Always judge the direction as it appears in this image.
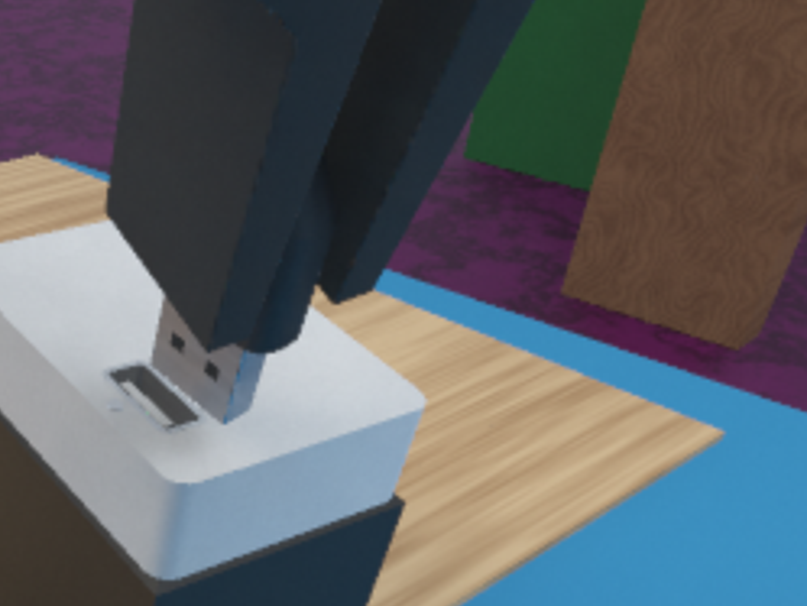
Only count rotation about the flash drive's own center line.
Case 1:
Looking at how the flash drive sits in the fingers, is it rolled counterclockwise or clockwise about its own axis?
counterclockwise
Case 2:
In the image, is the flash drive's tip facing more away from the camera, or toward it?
away
